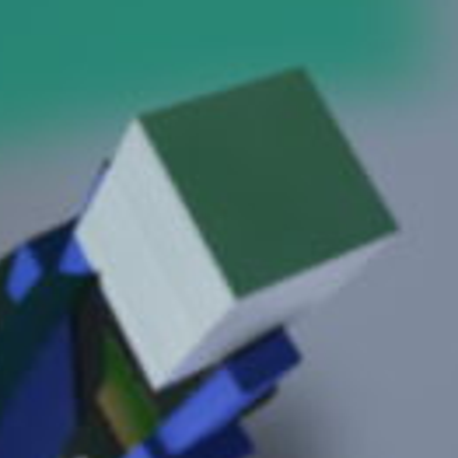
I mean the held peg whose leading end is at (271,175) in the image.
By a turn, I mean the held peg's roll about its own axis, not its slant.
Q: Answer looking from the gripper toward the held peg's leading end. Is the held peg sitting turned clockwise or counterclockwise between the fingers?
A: Counterclockwise
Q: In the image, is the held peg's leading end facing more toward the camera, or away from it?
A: Toward
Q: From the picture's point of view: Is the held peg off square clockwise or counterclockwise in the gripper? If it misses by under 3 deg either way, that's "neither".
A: Clockwise
